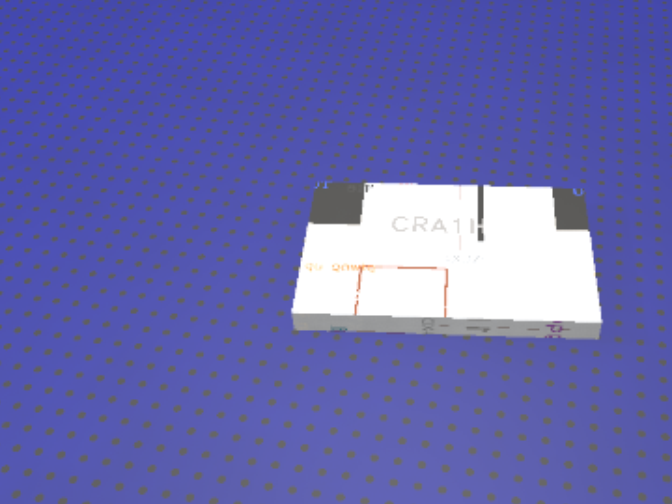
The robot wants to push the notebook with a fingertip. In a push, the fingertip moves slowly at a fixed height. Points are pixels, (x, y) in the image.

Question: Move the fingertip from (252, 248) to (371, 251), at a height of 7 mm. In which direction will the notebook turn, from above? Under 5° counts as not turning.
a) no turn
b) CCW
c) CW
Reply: a
